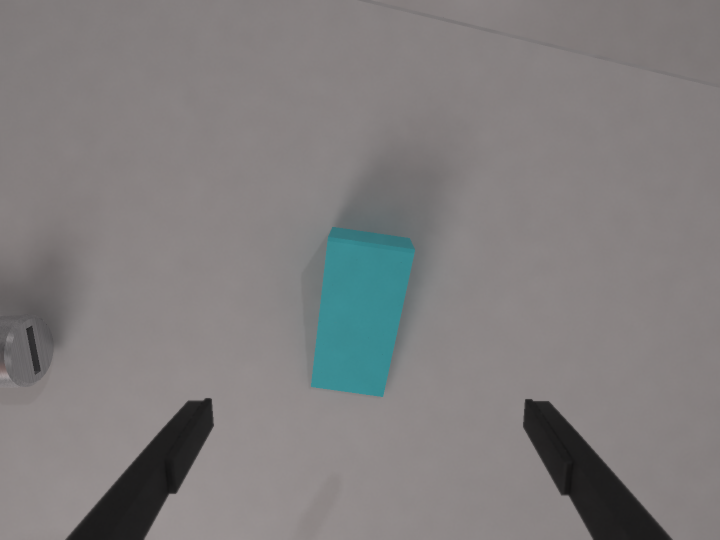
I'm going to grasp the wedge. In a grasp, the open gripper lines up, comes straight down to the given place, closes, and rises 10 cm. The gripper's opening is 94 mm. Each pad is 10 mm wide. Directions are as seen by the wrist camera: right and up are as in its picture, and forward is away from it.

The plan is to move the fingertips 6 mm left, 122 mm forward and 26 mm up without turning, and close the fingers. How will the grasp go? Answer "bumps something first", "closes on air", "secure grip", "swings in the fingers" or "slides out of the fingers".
secure grip
